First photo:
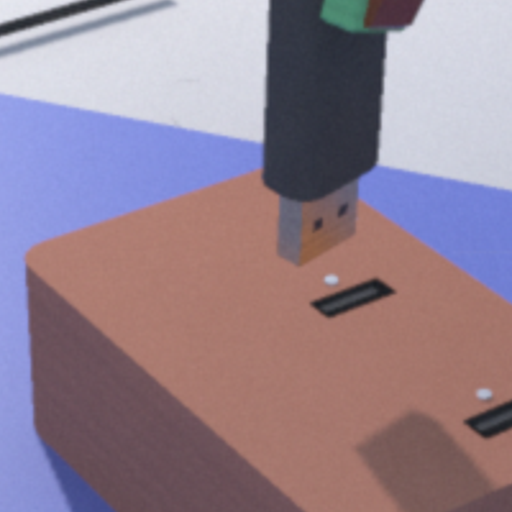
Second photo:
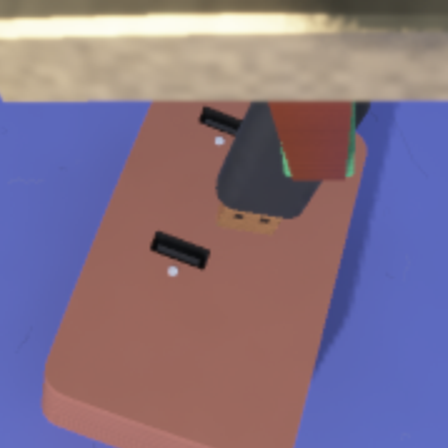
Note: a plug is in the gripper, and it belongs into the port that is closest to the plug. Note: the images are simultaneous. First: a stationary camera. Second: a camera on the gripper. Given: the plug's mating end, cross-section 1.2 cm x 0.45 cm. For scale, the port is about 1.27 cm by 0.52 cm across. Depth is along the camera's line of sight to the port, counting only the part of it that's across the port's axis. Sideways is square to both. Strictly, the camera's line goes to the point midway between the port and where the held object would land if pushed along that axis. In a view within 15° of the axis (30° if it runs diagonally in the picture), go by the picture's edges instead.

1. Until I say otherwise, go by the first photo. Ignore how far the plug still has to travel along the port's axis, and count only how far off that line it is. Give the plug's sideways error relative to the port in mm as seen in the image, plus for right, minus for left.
-5.4 mm

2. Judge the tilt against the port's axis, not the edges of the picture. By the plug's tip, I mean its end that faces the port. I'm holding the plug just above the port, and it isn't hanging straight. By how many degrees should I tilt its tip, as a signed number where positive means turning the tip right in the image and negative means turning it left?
1.7°

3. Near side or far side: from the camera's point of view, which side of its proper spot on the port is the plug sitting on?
Near side

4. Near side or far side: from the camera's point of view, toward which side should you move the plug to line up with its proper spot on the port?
Far side

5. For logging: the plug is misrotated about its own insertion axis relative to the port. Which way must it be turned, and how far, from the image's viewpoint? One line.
clockwise 12.8 degrees

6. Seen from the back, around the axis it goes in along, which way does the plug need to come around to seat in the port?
Clockwise

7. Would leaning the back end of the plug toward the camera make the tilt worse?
Yes

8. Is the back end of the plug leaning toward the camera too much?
Yes
